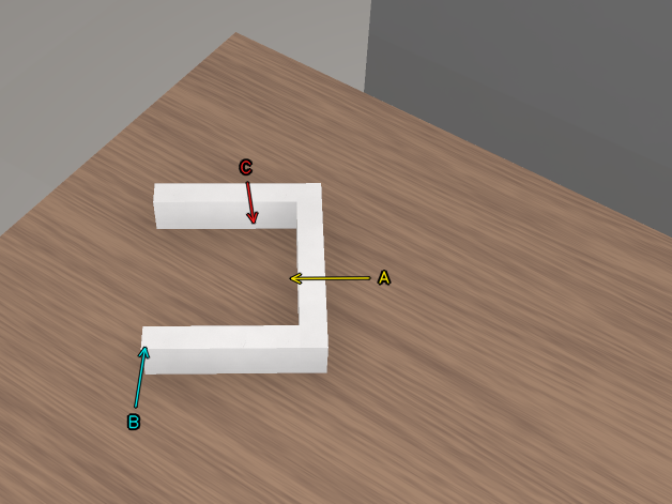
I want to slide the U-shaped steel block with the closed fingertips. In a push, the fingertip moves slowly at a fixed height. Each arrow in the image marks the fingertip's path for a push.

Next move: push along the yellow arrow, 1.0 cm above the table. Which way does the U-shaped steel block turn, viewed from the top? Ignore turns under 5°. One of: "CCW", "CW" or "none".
none
